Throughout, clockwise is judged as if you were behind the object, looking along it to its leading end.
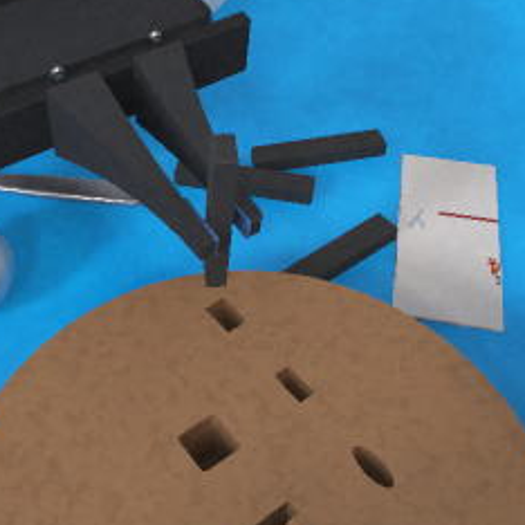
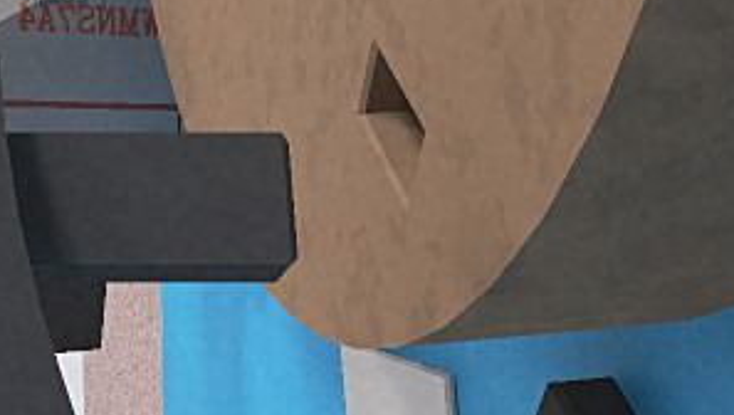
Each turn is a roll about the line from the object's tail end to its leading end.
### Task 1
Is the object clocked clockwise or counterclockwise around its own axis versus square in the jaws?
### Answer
clockwise
